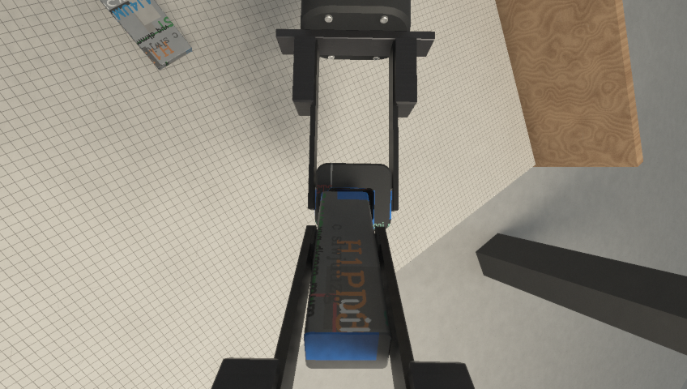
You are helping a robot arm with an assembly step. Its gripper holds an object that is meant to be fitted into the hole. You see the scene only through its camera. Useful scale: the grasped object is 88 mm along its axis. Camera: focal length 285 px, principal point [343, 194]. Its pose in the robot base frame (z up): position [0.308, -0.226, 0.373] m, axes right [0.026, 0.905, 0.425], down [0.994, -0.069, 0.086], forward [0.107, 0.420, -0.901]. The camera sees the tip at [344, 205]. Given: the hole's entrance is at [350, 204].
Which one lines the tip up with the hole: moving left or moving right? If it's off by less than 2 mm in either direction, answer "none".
right
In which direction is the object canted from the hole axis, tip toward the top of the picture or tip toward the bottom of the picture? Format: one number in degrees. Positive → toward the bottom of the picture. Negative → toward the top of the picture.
-30.2
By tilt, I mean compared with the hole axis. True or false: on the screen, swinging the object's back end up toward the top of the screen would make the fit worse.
False
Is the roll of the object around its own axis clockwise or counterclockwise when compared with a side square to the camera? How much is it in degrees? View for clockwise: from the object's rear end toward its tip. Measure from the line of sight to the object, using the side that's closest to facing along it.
2.2 degrees clockwise
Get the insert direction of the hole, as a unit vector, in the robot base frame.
[0.13, 0.42, -0.90]
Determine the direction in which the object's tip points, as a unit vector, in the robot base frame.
[-0.39, 0.39, -0.83]
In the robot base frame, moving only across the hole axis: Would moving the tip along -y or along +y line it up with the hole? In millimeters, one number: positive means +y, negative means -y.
3.4
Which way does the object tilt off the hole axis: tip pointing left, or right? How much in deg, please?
0.4 degrees left
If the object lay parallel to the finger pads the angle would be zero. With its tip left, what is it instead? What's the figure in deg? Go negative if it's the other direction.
1.3
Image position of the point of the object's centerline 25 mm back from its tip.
[344, 230]
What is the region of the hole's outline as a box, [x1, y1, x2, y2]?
[326, 187, 374, 222]
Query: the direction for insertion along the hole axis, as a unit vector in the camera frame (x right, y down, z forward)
[0.00, 0.02, 1.00]
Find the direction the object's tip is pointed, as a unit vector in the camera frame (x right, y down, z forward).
[-0.01, -0.49, 0.87]
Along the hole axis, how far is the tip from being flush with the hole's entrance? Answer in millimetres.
Hard to tell from nearly end-on: roughly 2 to 20 mm. A side view would help.
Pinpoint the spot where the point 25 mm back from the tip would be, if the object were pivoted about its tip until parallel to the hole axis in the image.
[344, 206]
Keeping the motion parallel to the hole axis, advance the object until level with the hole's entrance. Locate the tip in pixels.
[344, 205]
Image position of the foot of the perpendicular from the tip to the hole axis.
[350, 204]
